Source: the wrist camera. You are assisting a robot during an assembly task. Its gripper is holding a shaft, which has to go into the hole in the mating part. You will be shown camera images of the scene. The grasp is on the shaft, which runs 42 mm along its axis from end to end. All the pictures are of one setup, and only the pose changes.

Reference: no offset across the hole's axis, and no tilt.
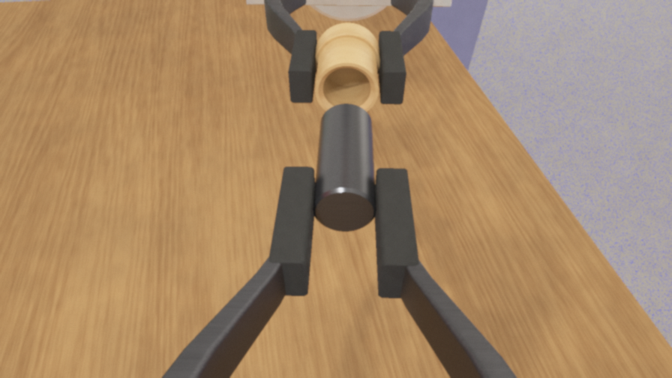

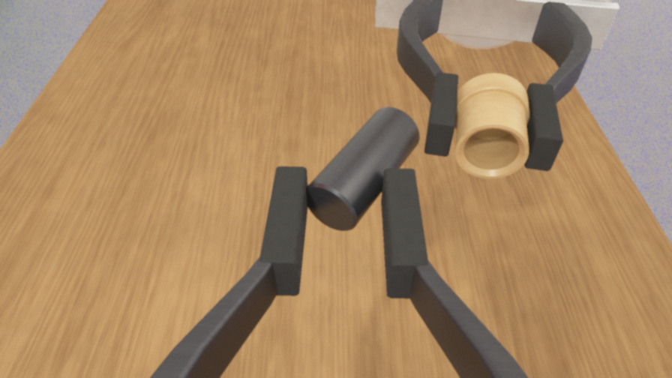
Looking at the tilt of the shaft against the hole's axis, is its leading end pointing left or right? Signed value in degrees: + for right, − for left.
+20

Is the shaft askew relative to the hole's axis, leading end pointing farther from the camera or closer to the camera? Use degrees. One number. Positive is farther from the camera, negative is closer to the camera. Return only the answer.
0

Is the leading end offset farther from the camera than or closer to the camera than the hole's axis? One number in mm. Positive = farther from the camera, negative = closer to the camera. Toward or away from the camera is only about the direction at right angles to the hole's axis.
-11.1

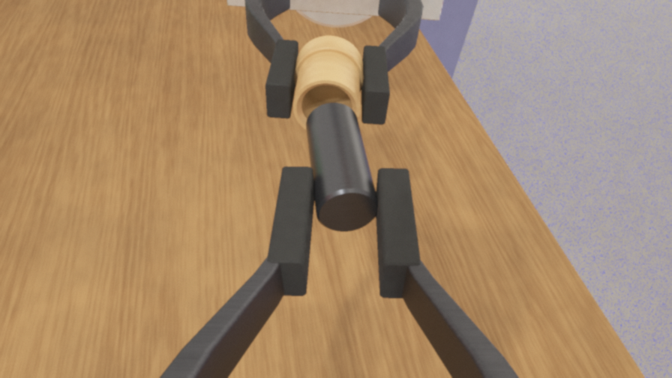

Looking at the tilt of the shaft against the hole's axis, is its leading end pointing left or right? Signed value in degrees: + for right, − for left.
-8

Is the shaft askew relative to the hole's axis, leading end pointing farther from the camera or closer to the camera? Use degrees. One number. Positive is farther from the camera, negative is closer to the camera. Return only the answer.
0

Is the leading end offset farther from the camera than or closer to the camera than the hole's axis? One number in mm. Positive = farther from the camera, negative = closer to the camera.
-0.4

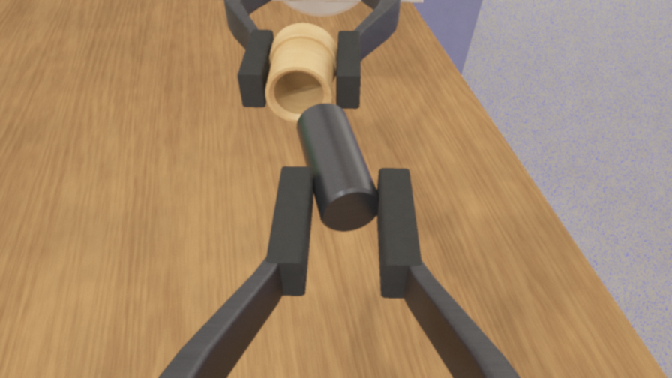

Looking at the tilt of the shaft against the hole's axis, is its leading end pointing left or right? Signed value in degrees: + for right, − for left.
-14

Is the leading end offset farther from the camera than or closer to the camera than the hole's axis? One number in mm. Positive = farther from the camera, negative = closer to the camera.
+0.6

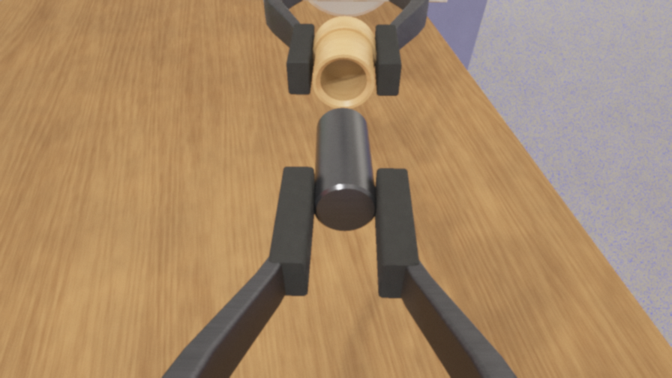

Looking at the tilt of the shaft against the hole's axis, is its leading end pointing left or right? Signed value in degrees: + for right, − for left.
-2

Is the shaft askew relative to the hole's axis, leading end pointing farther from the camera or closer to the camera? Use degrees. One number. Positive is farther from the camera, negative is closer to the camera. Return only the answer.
+4

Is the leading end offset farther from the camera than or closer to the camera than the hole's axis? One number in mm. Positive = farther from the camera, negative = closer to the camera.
+2.3

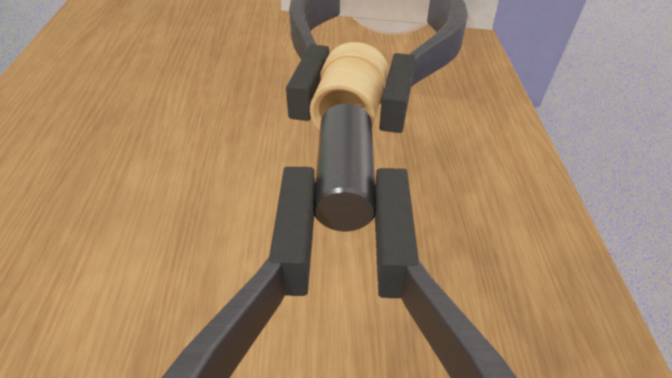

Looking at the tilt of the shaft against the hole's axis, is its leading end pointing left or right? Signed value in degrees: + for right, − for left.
-10

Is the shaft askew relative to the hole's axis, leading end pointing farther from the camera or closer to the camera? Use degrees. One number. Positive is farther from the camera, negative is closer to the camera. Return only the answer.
+3

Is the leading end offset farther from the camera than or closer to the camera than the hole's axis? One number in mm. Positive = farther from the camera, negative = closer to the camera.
-3.0

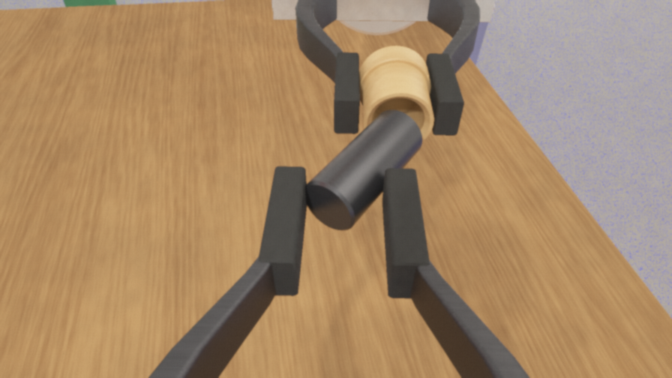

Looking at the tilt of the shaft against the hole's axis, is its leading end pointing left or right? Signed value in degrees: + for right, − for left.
+33

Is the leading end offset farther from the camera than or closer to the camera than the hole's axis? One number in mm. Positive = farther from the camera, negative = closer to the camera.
+0.1

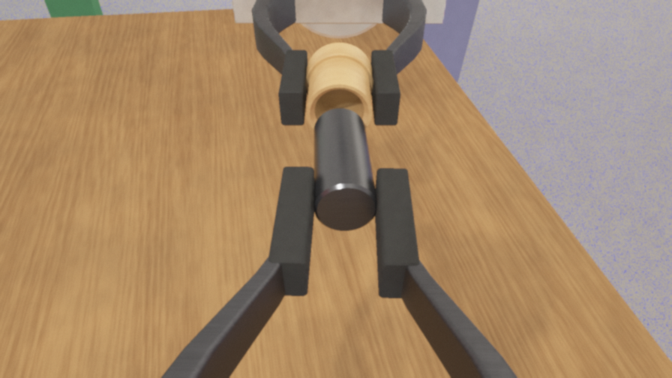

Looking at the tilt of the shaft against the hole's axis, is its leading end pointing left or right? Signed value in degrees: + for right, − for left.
-2

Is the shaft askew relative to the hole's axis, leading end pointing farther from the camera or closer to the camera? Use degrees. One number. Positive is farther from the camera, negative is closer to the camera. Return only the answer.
+3

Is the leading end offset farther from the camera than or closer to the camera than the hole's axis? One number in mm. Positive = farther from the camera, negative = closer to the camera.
+0.1
